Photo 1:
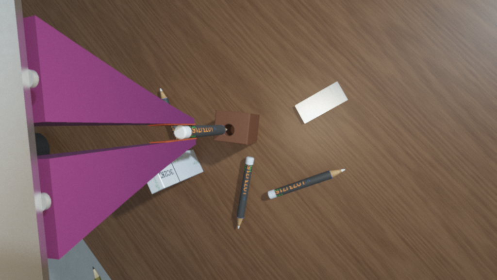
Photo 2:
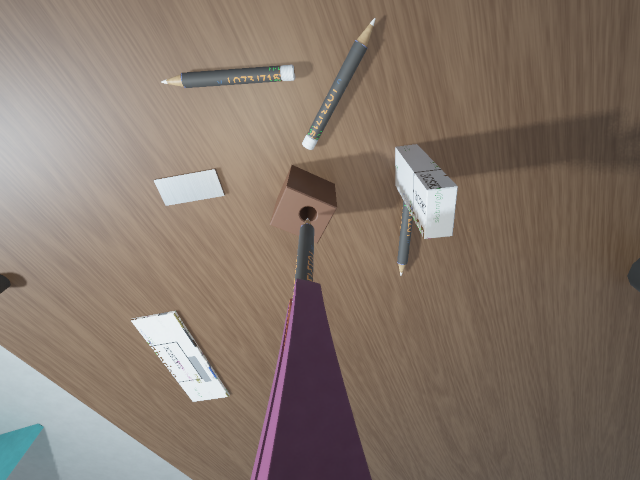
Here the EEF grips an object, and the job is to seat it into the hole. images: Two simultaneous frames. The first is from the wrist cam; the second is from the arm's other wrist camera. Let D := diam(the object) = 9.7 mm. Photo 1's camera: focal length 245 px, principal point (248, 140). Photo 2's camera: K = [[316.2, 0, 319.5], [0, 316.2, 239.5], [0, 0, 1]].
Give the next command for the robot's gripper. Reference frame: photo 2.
It's lined up and straight, so guide it straight in.
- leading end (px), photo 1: (226, 129)
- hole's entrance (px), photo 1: (228, 130)
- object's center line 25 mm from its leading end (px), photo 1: (217, 130)
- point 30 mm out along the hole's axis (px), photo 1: (217, 130)
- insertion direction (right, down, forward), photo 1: [0.26, -0.06, 0.96]
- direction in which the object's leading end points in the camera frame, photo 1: [0.26, -0.06, 0.96]
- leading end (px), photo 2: (307, 218)
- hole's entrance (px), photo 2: (308, 214)
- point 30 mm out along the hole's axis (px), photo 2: (306, 236)
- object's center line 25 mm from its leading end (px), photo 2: (306, 237)
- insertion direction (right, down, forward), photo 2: [0.00, -0.53, 0.85]
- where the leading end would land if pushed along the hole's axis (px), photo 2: (308, 215)
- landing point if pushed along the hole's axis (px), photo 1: (228, 129)

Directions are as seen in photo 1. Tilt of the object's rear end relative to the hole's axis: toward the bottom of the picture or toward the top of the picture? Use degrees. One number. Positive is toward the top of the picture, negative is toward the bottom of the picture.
0

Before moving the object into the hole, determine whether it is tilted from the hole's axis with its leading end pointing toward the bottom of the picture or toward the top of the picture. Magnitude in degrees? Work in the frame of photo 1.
0°
